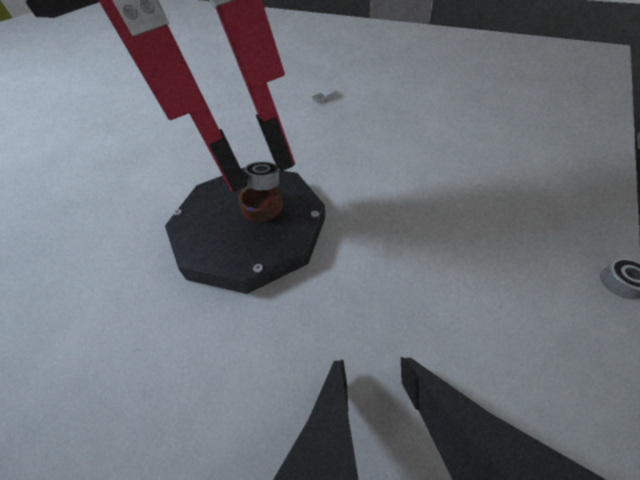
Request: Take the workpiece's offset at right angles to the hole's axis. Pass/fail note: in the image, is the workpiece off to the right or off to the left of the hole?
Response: Off to the right
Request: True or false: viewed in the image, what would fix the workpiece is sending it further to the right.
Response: False
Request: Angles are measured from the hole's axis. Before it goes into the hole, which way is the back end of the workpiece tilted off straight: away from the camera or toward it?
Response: The back end is tilted 9° away from the camera.
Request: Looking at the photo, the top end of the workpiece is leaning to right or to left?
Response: right
